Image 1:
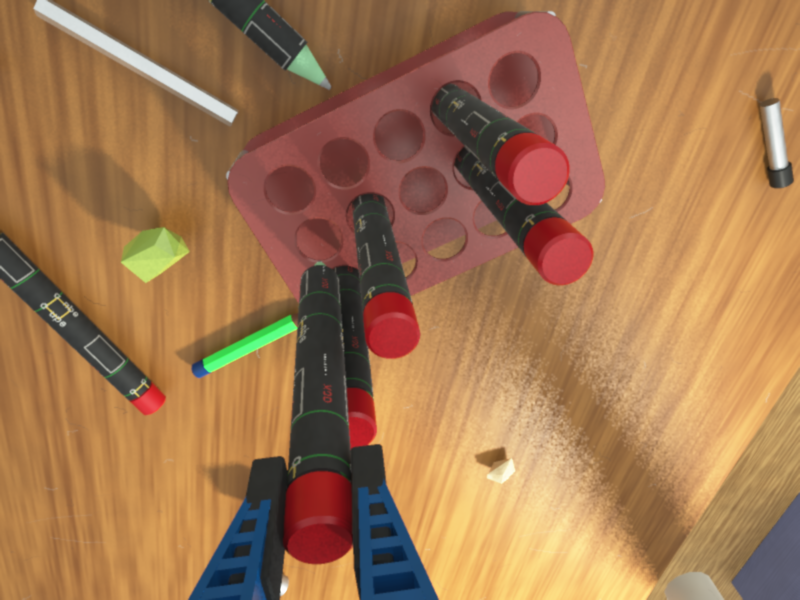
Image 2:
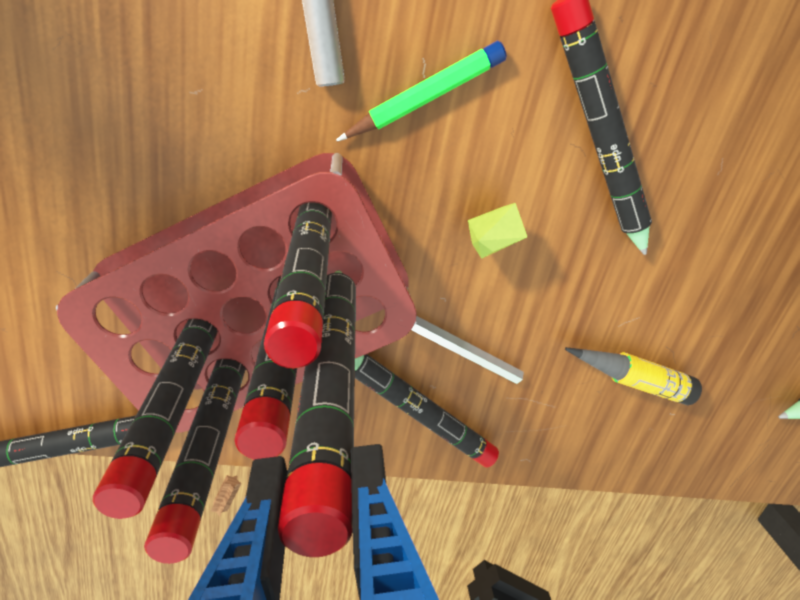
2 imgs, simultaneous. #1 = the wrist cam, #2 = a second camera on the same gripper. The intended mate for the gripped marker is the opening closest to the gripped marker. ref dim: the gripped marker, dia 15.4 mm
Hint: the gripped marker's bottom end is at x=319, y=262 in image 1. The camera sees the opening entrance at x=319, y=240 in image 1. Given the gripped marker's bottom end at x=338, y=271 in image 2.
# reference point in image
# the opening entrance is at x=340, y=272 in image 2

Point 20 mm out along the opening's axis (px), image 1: x=318, y=258
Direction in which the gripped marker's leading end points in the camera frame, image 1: [-0.13, -0.50, 0.86]
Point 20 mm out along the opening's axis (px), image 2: x=339, y=291
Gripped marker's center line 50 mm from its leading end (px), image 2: x=333, y=327
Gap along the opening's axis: 11.1 mm
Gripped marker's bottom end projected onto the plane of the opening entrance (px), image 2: x=339, y=261
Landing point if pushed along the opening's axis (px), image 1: x=320, y=251

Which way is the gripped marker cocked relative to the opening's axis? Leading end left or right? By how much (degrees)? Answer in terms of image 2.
Right, 1°

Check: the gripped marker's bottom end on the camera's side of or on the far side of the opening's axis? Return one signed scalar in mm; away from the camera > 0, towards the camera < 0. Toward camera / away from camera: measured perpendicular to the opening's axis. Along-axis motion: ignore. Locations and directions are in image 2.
-5.5

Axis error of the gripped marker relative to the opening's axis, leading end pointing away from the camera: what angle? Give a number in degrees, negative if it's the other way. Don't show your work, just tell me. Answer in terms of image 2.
1

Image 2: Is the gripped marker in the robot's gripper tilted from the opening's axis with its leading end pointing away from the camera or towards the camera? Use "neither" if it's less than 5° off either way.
neither

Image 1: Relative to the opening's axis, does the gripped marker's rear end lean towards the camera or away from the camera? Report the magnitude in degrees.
Away, 1°

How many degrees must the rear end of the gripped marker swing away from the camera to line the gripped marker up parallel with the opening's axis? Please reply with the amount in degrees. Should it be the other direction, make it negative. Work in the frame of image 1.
-1
